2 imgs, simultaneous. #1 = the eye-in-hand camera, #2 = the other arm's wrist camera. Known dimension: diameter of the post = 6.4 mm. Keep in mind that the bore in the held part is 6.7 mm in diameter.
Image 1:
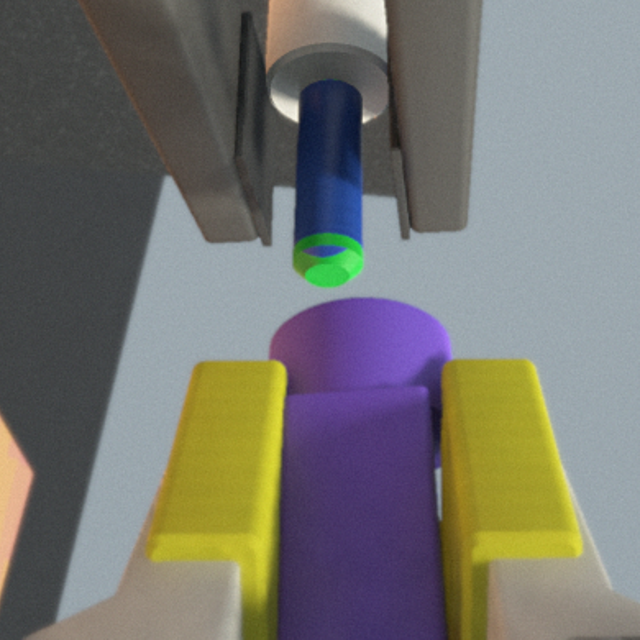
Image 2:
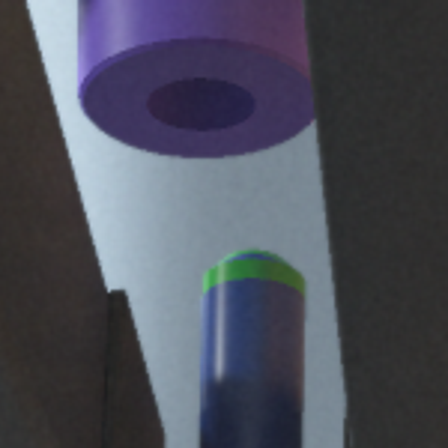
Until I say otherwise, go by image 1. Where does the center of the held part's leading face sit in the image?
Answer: [359, 347]
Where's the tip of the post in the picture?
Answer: [327, 276]
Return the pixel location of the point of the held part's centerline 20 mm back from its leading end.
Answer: [367, 589]
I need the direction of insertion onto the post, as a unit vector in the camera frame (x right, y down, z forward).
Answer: [-0.01, -0.75, 0.66]
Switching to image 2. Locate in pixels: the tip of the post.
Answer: [254, 265]
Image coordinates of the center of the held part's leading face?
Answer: [201, 105]
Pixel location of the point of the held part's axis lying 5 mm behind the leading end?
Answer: [200, 27]
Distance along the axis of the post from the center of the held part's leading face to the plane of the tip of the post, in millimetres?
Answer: 9 mm
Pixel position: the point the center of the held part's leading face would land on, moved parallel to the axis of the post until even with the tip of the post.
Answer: [197, 241]
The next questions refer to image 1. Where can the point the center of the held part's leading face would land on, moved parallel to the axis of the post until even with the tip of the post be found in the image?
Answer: [359, 254]
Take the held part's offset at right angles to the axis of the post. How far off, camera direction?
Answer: 3 mm too close to the camera.
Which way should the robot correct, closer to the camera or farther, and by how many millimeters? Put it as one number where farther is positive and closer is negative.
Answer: +3 mm
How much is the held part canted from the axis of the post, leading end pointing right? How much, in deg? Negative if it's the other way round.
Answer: -1
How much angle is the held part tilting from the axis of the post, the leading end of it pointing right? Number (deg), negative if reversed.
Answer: -1
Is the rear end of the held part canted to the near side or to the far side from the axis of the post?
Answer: Near side
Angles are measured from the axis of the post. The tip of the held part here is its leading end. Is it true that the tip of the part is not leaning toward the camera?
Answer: Yes
